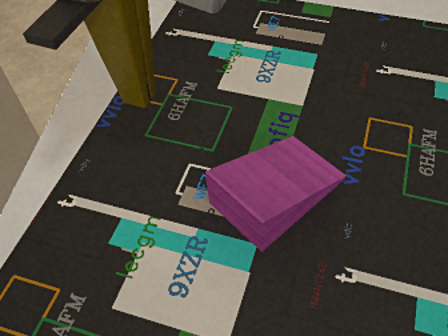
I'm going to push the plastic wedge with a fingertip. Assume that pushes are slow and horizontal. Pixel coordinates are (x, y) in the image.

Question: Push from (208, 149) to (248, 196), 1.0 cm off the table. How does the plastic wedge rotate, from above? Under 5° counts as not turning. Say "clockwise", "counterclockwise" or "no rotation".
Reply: counterclockwise
